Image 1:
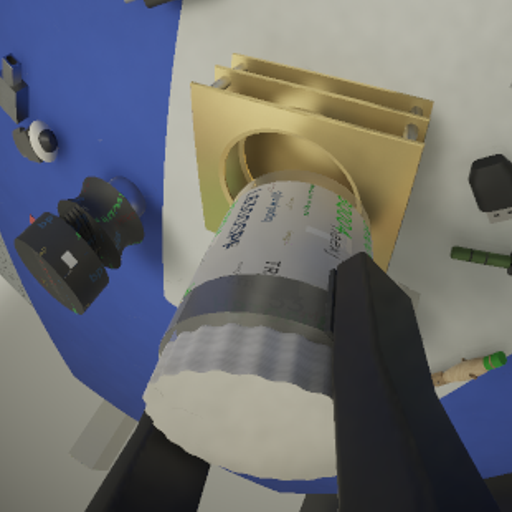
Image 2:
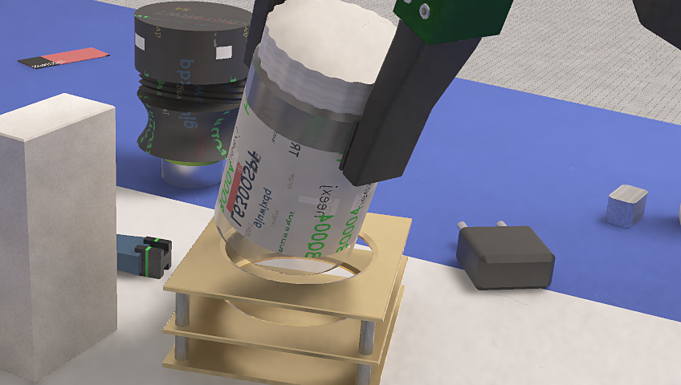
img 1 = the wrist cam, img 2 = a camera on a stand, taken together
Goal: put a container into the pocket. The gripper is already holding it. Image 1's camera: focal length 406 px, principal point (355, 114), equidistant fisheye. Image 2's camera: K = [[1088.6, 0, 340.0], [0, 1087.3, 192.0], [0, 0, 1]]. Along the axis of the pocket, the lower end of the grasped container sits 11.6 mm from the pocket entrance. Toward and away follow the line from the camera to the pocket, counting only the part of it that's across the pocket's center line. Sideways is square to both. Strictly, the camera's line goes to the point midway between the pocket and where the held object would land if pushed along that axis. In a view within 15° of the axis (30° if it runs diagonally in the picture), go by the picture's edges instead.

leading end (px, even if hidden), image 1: (299, 232)
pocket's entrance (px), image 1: (285, 196)
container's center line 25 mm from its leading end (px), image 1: (289, 275)
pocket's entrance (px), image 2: (299, 246)
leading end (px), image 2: (284, 228)
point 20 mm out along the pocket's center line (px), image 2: (302, 198)
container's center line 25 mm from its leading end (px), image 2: (300, 176)
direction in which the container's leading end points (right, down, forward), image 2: [-0.26, 0.76, 0.60]
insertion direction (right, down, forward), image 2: [-0.07, 0.92, 0.39]
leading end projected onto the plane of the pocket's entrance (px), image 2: (282, 256)
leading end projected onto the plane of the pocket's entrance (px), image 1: (309, 212)
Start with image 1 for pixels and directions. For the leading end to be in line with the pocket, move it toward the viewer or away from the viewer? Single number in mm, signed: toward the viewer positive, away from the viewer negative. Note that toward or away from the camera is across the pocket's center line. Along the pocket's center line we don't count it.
0.8
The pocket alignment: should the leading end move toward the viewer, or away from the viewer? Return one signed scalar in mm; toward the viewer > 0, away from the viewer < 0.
0.8
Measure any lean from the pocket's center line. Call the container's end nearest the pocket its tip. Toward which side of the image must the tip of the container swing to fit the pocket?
Right
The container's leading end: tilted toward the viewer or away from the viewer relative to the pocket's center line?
away
